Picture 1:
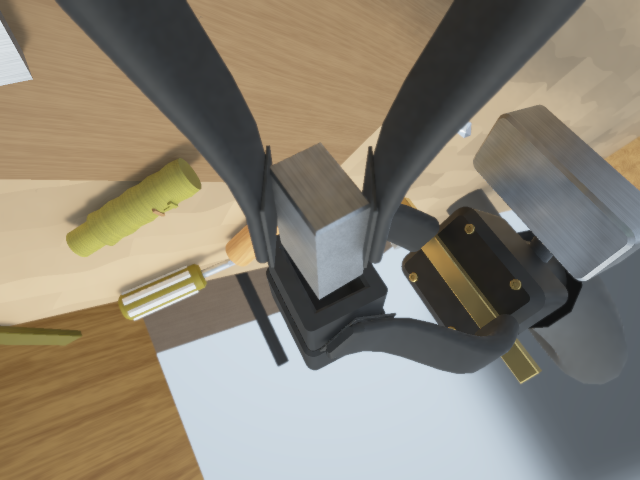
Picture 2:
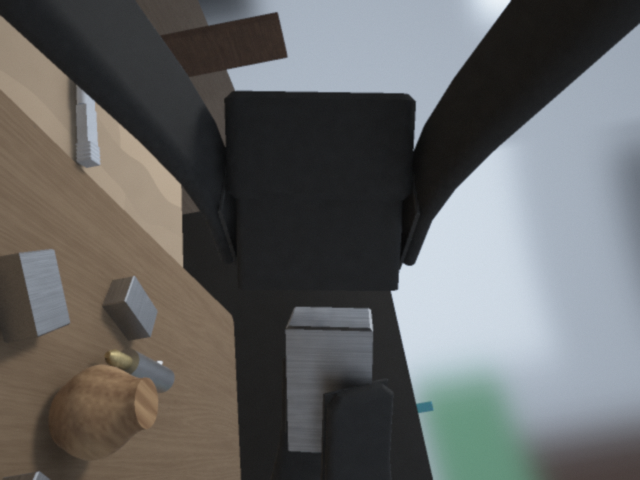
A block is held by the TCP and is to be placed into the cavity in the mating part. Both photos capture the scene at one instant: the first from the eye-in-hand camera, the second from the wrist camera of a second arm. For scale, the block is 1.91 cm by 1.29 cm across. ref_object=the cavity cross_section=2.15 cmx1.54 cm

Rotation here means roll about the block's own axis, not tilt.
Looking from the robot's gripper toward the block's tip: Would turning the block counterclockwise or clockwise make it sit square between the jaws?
Clockwise
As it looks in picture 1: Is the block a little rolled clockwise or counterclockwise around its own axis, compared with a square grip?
Counterclockwise
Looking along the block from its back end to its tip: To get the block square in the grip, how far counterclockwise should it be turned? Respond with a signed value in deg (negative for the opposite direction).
-32
